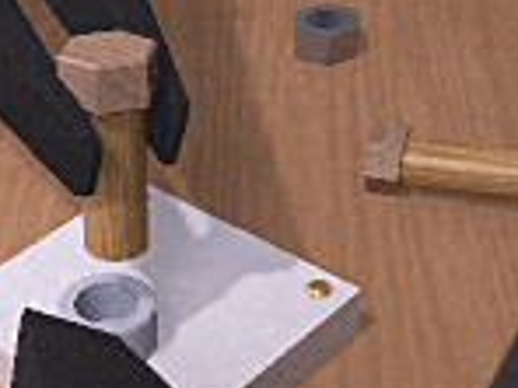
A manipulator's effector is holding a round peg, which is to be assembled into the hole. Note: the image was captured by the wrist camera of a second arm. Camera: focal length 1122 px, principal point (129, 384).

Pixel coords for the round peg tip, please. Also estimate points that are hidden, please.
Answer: (116, 245)
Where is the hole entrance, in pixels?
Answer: (106, 302)
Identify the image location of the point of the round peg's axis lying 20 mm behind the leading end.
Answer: (111, 133)
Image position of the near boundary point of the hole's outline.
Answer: (108, 323)
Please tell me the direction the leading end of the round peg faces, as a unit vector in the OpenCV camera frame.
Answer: [0.03, 0.79, 0.61]
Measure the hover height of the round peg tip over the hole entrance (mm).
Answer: 11.6
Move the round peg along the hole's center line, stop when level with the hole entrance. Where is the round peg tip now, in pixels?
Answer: (120, 298)
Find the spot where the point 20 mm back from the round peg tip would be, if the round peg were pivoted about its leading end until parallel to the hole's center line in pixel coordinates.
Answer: (108, 141)
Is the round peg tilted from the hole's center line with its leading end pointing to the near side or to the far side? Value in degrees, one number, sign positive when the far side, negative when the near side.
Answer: -7
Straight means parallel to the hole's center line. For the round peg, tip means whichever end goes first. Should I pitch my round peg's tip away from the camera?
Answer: Yes.
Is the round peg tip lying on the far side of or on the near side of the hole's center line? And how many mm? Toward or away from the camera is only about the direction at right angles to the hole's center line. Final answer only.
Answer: 0.8 mm to the far side
